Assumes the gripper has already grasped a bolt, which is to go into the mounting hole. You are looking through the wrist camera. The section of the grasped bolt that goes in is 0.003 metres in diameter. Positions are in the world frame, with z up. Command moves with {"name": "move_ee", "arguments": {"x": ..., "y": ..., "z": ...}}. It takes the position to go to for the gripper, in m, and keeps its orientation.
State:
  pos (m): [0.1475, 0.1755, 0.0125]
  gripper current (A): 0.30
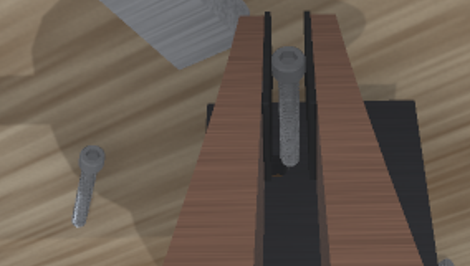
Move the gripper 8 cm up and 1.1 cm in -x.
{"name": "move_ee", "arguments": {"x": 0.1365, "y": 0.1755, "z": 0.0925}}
